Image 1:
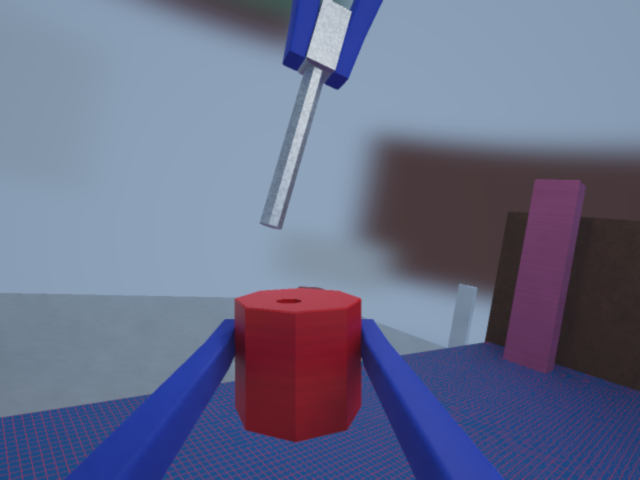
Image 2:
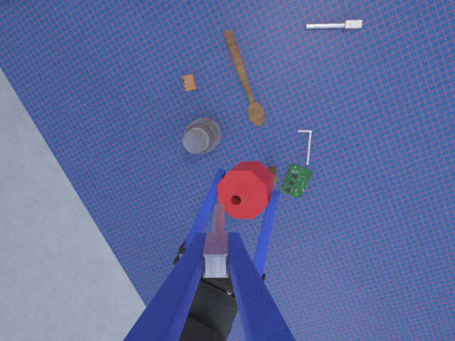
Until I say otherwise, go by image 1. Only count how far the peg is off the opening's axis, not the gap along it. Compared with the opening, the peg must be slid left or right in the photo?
Right
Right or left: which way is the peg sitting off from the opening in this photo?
left
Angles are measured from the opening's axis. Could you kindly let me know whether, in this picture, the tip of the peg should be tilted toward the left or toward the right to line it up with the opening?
The tip should be tilted toward the right.
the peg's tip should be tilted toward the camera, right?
no
